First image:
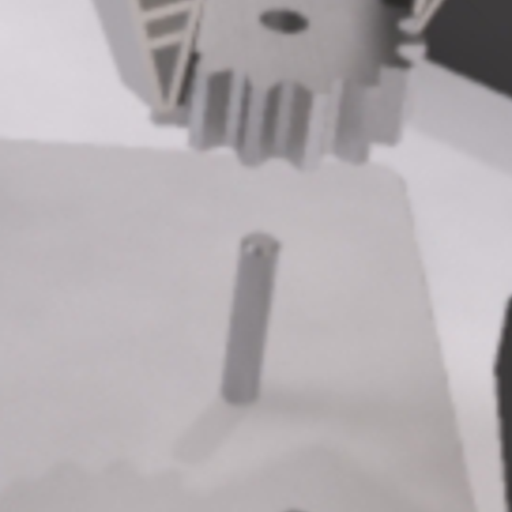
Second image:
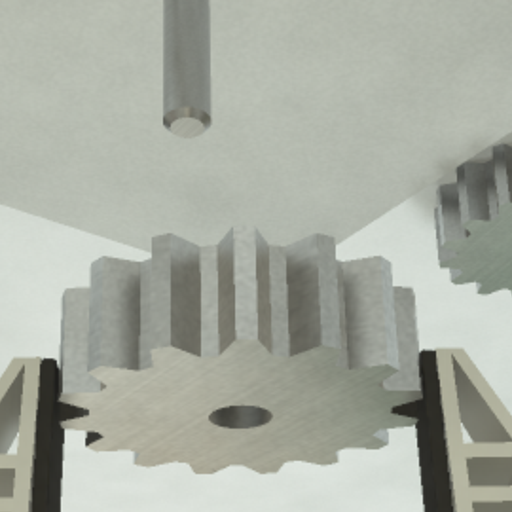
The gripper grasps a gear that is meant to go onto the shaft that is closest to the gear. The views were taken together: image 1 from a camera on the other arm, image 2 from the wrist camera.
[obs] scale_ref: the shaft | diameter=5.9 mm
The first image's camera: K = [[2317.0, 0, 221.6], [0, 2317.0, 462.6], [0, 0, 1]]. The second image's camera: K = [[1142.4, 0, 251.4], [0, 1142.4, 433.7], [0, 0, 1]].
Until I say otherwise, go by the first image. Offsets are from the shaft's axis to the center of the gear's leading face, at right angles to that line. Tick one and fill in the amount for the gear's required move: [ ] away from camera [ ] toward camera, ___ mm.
Away from camera, 7 mm

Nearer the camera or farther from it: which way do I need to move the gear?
Farther from it.

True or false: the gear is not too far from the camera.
True

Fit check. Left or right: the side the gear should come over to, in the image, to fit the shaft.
Right

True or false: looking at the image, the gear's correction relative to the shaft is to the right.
True
